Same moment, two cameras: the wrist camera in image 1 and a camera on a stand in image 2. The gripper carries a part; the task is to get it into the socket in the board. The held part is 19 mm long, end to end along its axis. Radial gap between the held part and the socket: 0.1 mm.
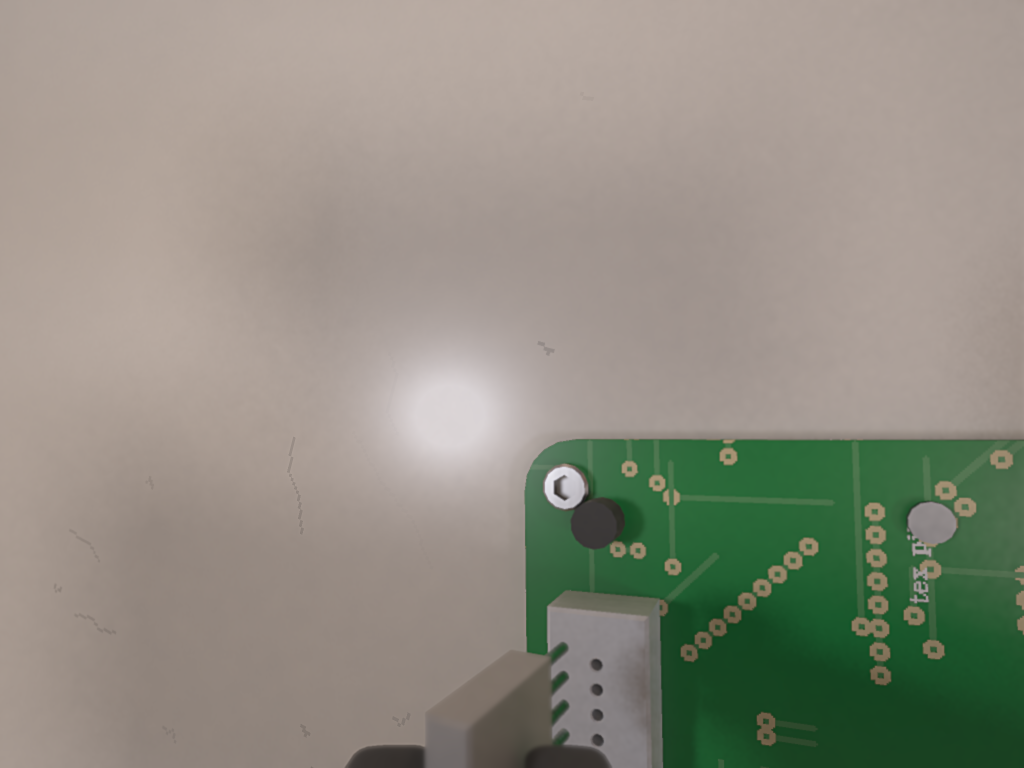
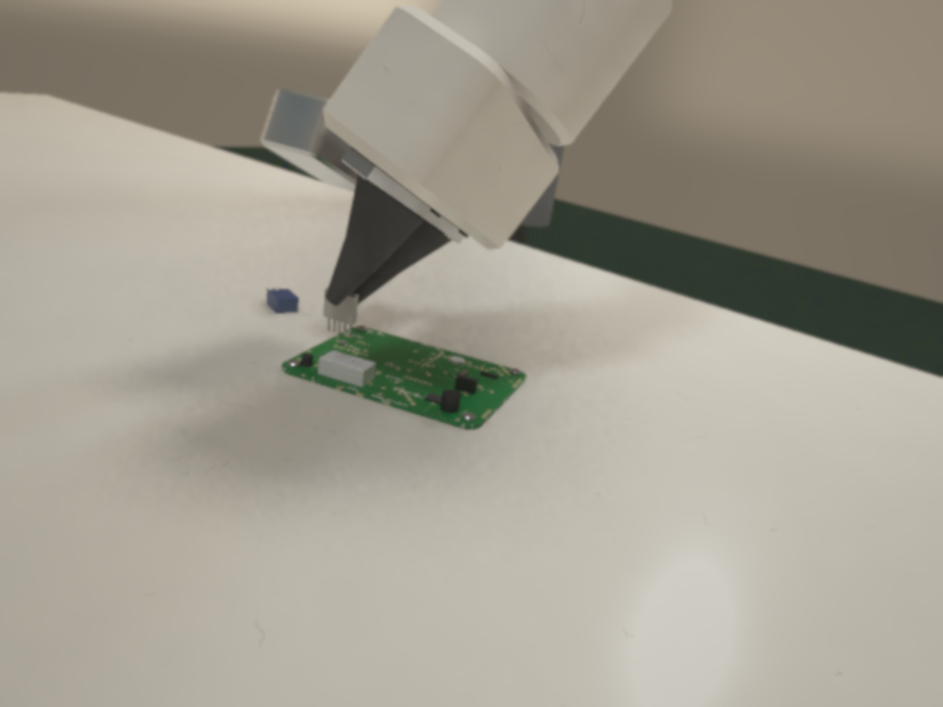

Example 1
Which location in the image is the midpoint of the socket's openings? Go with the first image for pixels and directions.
x=597, y=715
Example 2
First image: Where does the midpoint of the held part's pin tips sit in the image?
x=564, y=705
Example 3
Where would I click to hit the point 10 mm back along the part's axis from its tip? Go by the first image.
x=512, y=760
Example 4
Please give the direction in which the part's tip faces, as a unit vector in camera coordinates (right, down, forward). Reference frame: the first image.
[0.47, 0.01, 0.88]
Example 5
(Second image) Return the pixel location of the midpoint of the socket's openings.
x=347, y=359
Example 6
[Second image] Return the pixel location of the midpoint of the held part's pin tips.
x=339, y=333
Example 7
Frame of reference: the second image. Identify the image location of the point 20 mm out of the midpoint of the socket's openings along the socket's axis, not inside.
x=352, y=314
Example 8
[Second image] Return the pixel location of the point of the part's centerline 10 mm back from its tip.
x=340, y=311
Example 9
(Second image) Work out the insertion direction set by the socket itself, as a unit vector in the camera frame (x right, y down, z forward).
[-0.15, 0.92, 0.35]
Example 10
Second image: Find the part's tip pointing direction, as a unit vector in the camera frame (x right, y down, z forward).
[-0.13, 0.88, 0.45]
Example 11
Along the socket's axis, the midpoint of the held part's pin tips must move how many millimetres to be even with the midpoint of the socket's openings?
10.4 mm
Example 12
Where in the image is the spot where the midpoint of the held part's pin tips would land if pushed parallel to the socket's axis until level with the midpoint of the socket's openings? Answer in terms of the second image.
x=336, y=356
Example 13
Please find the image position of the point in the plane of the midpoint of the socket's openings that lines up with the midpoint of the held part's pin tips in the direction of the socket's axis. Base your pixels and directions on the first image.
x=592, y=664
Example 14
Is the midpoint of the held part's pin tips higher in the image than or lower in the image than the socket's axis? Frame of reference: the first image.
higher
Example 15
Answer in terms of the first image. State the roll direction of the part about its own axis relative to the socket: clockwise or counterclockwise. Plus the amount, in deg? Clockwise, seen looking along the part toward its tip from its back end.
clockwise, 1°
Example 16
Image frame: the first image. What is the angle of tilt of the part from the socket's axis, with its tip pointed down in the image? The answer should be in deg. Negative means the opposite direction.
-1
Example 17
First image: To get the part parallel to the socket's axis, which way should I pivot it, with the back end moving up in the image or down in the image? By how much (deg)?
up, 1°
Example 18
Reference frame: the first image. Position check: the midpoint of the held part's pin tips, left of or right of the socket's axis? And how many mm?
left, 0.4 mm
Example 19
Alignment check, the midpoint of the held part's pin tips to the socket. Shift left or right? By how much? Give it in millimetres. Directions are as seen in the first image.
right, 0.4 mm
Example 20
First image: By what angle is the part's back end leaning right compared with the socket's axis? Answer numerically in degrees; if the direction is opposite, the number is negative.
-6
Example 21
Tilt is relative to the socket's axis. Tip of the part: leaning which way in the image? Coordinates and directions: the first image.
Right
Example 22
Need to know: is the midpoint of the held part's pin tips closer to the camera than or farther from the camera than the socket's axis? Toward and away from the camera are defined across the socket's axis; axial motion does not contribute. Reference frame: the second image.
farther
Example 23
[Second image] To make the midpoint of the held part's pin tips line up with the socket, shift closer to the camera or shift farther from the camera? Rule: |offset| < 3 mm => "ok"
ok
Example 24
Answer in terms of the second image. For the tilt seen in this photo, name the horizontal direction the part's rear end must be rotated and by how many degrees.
Right, 2°
